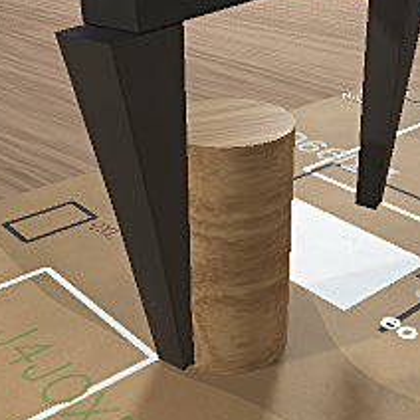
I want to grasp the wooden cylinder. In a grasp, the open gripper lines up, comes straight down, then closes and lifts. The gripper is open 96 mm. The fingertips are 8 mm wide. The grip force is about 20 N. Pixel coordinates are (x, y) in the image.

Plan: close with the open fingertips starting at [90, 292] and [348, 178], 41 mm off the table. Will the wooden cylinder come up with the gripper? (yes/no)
yes
